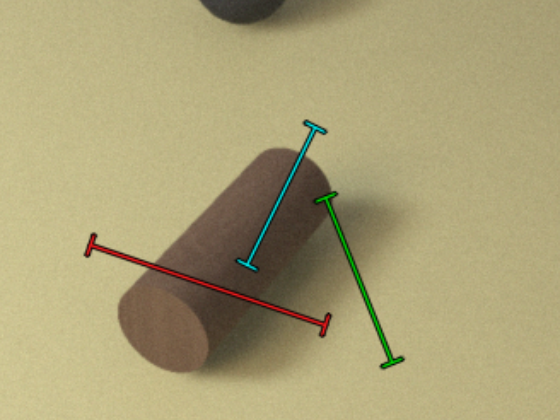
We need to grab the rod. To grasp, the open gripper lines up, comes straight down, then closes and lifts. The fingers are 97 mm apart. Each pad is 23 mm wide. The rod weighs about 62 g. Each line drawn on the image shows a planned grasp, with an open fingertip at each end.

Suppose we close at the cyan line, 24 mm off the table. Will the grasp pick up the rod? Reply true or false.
false
